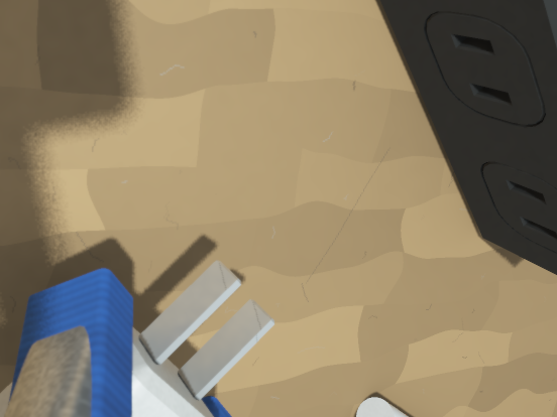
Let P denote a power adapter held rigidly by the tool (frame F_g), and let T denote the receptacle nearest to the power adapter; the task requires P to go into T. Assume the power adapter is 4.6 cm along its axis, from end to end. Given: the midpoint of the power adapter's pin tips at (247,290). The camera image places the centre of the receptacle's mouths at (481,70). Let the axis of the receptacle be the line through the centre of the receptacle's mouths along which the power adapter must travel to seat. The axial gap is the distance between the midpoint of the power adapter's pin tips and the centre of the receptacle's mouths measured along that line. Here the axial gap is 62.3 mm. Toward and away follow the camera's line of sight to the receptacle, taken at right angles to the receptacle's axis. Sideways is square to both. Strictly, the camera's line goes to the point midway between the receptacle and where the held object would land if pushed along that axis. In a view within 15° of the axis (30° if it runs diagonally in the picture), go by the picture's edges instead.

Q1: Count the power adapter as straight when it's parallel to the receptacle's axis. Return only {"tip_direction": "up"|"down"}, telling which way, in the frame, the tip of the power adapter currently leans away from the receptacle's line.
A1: {"tip_direction": "up"}
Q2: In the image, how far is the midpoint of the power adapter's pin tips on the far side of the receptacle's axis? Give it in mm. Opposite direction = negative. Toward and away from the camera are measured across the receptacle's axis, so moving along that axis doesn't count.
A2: -3.7
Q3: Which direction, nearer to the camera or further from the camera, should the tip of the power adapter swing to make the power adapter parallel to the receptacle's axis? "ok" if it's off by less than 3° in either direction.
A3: ok
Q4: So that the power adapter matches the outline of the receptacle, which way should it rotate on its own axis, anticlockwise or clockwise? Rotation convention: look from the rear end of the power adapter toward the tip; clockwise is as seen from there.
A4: anticlockwise
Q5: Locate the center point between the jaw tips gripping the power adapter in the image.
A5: (139,361)
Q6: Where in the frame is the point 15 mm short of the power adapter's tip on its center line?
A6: (184,353)
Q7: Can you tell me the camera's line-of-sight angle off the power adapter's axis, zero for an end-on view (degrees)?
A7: 87
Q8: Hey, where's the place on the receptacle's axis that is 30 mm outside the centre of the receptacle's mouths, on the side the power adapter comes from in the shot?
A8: (371,171)
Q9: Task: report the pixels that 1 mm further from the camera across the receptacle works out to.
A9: 3.0
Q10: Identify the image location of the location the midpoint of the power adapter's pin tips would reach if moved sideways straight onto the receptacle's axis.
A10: (244,290)
